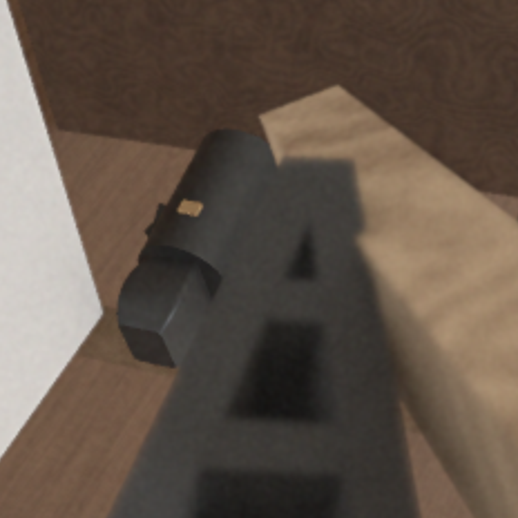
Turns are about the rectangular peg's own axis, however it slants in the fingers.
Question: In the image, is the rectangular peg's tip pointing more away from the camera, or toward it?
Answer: Away
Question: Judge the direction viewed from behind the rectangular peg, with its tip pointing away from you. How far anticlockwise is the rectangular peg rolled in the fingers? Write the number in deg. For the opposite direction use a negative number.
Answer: 24
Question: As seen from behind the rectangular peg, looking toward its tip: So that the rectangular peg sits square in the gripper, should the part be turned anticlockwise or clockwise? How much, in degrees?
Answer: Clockwise, 24°
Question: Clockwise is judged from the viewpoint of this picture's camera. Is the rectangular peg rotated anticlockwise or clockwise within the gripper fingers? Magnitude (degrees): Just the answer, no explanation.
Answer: Anticlockwise, 24°
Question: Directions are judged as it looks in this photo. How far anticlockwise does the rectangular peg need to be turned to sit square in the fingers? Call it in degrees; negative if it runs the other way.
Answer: -24
